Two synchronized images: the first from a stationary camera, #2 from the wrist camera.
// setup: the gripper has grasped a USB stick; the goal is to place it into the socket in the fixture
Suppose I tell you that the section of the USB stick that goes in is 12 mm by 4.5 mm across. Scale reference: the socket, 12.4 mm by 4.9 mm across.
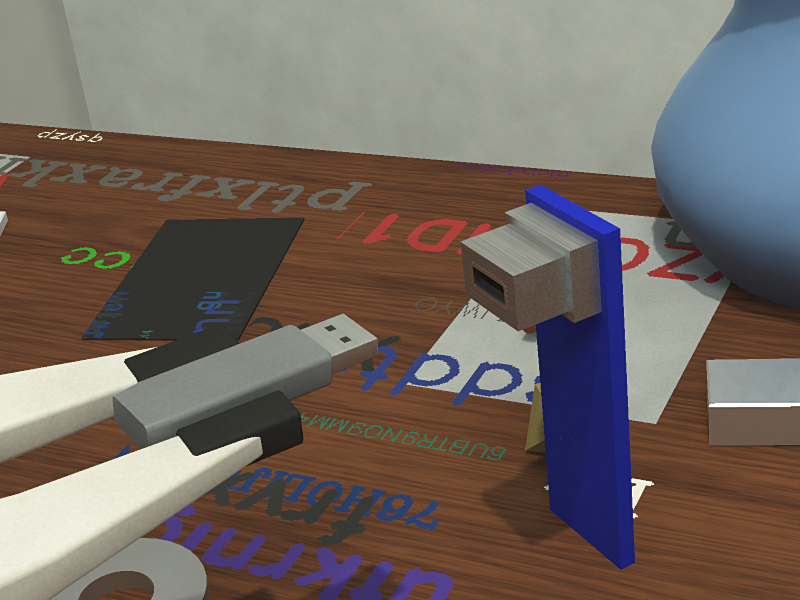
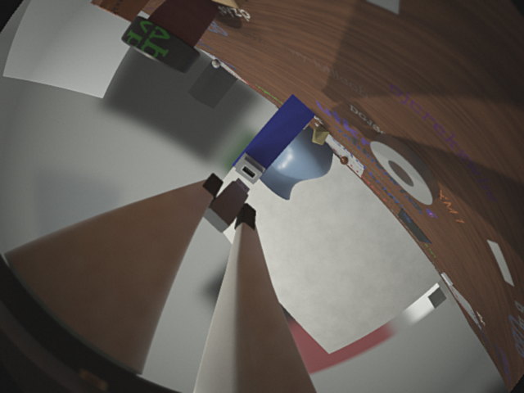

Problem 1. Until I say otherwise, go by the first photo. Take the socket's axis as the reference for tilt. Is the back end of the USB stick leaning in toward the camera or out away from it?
toward
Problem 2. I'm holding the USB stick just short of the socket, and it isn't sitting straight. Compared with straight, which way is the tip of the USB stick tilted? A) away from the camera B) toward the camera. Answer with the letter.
A
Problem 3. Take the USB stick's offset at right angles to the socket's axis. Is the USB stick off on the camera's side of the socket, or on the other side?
the camera's side
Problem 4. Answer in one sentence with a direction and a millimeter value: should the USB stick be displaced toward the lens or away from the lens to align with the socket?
It should be displaced 2.2 mm away from the lens.
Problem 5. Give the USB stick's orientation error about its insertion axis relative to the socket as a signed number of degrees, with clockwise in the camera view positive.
5°
